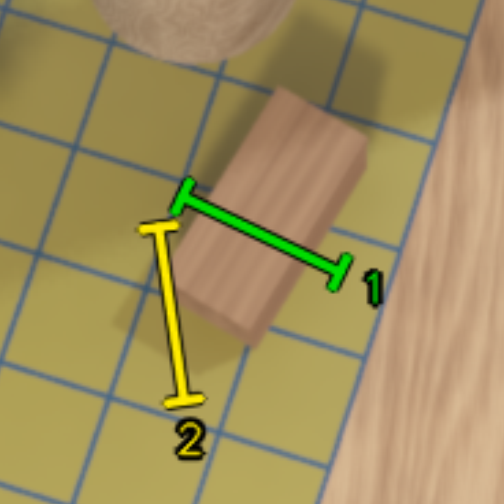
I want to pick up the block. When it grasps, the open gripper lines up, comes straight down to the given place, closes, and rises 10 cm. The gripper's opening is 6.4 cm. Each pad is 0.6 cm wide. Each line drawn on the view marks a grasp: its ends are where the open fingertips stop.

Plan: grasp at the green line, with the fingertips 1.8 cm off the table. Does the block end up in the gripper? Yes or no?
Yes
